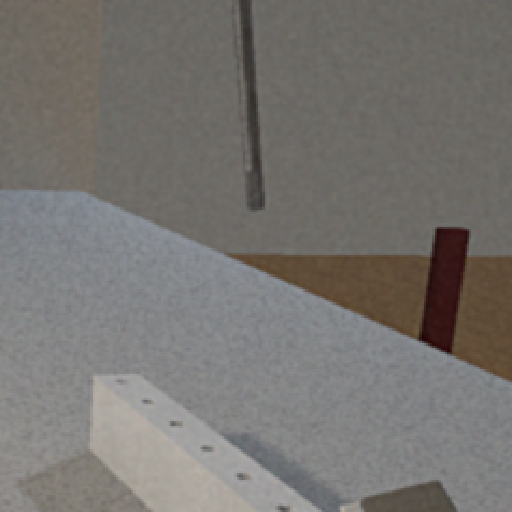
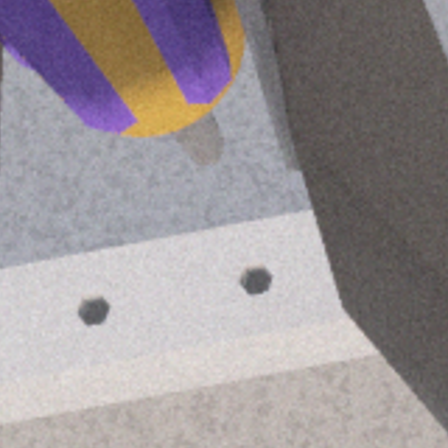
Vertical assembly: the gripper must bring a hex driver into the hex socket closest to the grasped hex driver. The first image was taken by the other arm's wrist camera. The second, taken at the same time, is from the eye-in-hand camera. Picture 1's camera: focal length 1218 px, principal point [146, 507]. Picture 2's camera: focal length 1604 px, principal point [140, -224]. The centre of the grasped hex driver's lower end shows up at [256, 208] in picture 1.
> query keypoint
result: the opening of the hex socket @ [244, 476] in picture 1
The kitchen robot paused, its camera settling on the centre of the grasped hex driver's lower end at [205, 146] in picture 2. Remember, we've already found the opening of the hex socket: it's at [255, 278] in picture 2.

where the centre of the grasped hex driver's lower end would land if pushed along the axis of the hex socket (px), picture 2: [259, 306]
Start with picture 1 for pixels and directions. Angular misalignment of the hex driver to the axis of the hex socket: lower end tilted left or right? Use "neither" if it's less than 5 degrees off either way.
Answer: right
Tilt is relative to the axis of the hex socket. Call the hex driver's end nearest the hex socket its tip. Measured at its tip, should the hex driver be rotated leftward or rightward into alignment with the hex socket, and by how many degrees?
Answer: Leftward, 9°
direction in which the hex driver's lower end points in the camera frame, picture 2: [0.12, 0.36, 0.92]
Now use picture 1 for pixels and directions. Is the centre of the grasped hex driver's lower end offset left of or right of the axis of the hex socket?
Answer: left
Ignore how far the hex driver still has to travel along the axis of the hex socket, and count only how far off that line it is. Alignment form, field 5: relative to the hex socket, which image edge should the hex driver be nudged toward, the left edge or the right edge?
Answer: Right edge
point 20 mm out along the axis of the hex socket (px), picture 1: [251, 406]
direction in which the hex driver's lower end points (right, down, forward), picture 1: [0.11, 0.91, 0.41]
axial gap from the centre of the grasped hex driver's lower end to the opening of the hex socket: 72.1 mm
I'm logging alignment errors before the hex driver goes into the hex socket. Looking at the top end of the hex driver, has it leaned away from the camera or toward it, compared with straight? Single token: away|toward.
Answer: toward
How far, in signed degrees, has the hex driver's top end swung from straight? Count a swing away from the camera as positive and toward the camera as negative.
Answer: -4°
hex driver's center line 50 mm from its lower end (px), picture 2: [155, 55]
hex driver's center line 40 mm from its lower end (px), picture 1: [244, 41]
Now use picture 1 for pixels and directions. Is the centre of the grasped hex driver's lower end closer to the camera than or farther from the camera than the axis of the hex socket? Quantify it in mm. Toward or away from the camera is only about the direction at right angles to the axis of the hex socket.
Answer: closer, 1.6 mm
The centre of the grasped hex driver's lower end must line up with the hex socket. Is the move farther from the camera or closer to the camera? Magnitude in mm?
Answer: farther, 1.6 mm
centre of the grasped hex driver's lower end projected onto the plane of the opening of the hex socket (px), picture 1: [230, 477]
